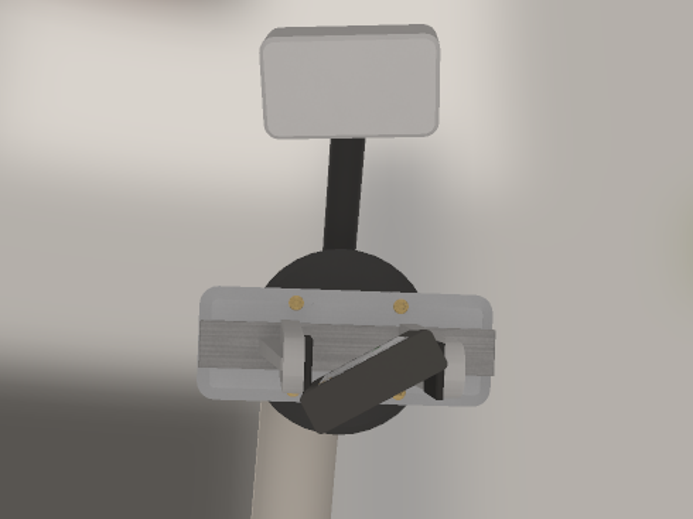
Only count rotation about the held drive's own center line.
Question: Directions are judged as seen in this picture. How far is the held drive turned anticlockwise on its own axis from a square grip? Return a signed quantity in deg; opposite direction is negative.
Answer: 30
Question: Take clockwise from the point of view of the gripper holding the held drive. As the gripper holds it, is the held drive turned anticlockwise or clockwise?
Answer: Clockwise
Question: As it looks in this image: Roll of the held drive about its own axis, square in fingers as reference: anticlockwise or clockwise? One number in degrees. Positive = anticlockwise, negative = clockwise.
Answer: 30
